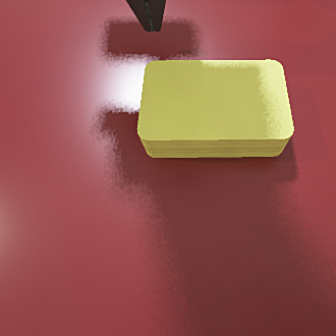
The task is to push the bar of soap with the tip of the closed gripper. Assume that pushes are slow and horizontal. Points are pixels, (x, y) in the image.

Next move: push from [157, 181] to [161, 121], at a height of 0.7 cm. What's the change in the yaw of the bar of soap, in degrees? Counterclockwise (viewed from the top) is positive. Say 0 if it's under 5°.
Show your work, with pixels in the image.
In the image, it goes mostly up.
The center of mass is at [214, 108]. Projected to the push's height, it's at [214, 113].
The push's line passes left of the center of mass.
Pushing up, left of the center of mass, turns it clockwise.
Answer: -21
